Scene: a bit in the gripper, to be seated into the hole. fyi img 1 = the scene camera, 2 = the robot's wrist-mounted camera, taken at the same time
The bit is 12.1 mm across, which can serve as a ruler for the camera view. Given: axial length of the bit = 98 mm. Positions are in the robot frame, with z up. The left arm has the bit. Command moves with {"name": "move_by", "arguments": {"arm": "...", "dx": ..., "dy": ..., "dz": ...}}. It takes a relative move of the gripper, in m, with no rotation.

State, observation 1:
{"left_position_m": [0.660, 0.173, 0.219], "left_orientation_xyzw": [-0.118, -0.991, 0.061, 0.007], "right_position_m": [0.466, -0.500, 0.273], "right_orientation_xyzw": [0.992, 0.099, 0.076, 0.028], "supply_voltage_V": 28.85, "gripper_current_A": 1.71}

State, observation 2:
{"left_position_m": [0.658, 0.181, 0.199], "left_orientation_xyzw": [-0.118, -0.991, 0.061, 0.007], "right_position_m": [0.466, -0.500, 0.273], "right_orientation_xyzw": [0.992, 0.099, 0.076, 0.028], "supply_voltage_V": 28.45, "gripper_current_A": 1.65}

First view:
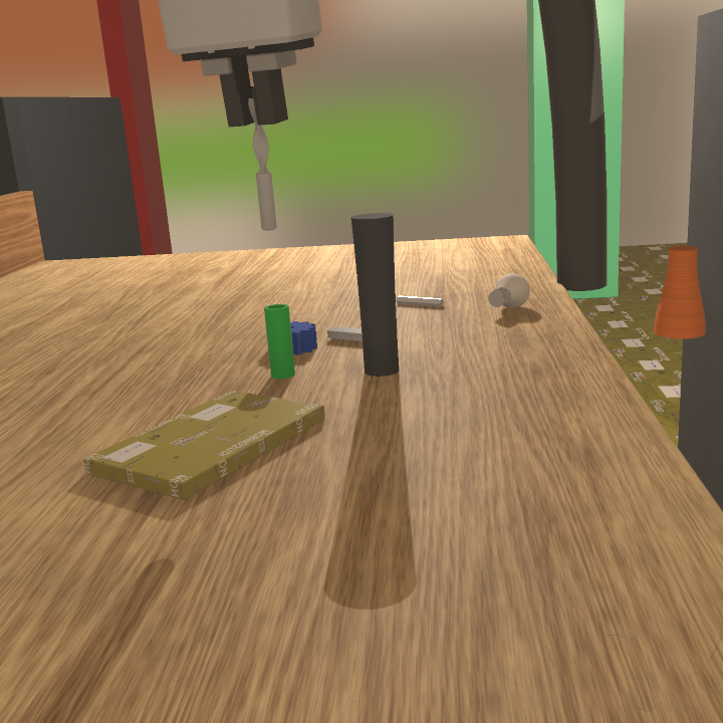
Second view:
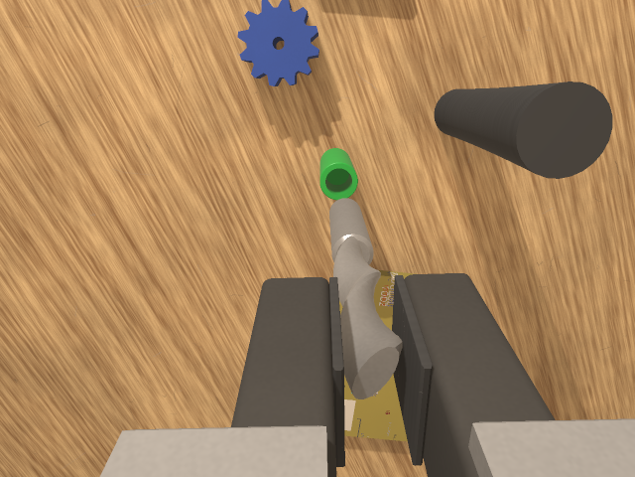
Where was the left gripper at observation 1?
[0.660, 0.173, 0.219]
